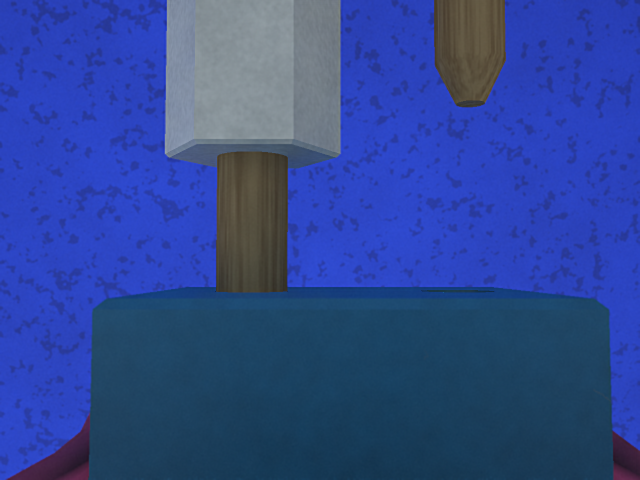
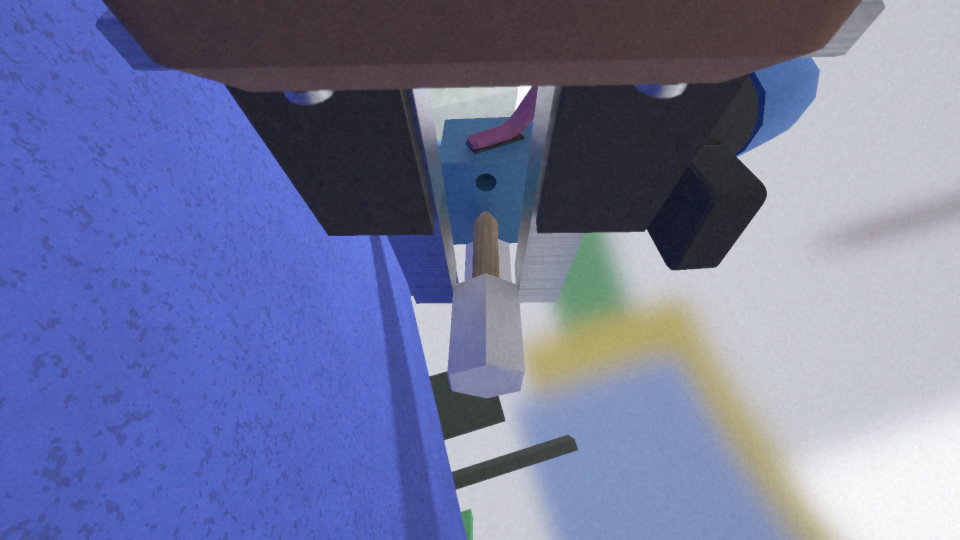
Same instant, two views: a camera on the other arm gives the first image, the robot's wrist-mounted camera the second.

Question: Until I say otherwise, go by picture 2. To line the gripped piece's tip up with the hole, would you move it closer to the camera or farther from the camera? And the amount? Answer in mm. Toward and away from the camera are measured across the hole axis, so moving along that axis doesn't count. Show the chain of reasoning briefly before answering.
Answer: Picture 2: tip at (485,215), hole at (485,182)
Picture 1: tip at (470,103), hole at (457,291)
Let g be the gap along the axis, d the offset away from picture 2's camera, and s the offset to the right in picture 2
s ≈ -0.3 mm
In picture 2 it looks 12.7 mm out along the axis: 0.58 g + 0.82 d = 12.7
In picture 1 it looks 25.0 mm out along the axis: 1.0 g - 0.01 d - 0.03 s = 25.0
Solving: g = 25.0 mm, d = -2.2 mm
Answer: Farther, 2.2 mm
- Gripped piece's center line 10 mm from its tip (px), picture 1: (469,30)
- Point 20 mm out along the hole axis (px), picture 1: (455,140)
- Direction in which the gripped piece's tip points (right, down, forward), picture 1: [0.00, 1.00, -0.06]
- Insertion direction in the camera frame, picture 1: [0.00, 1.00, -0.06]
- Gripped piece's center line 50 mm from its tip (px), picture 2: (486,321)
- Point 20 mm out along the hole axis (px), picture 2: (486,211)
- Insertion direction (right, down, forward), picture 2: [0.01, -0.76, 0.65]
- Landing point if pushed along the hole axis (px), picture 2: (485,178)
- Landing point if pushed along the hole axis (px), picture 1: (472,291)
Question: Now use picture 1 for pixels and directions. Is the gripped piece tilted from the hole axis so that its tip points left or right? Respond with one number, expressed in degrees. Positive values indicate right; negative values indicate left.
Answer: 0
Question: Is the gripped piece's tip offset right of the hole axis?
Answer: Yes
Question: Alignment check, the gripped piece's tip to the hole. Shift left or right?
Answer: Left
